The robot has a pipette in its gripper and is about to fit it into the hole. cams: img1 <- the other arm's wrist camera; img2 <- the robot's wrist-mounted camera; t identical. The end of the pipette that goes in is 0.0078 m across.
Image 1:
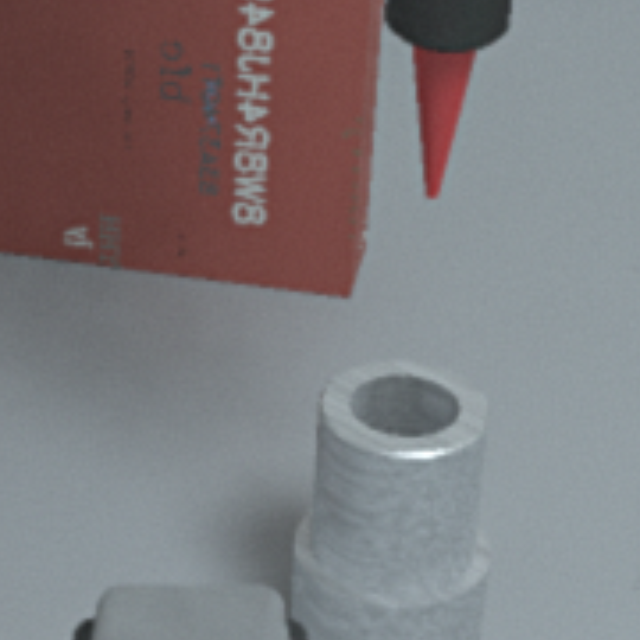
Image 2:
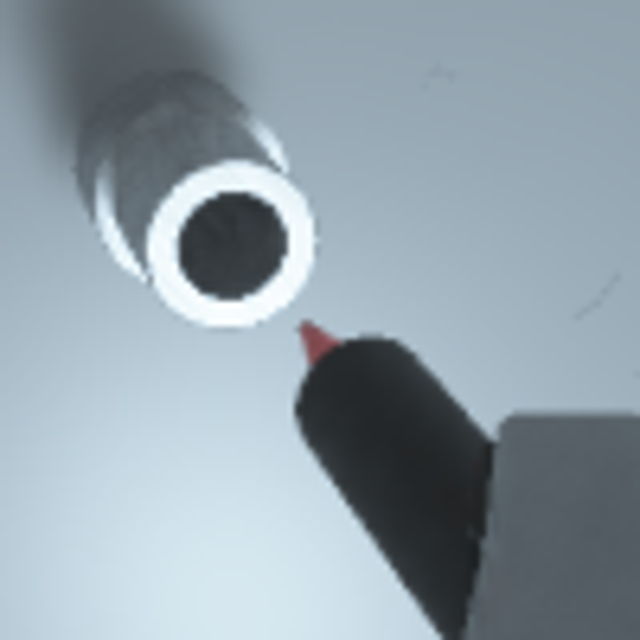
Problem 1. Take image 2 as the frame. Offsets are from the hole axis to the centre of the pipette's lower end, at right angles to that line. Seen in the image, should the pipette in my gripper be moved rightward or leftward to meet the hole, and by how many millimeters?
Leftward, 1.0 mm
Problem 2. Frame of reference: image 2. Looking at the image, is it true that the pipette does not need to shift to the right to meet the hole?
Yes
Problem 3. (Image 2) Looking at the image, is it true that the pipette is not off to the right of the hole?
No
